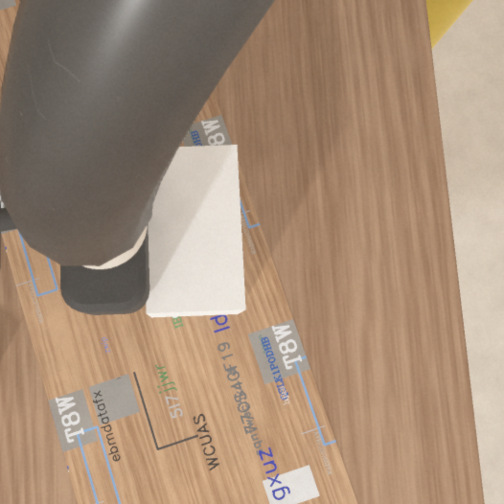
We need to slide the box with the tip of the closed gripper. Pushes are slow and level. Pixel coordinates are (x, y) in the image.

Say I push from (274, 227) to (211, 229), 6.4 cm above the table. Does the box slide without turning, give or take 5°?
Yes
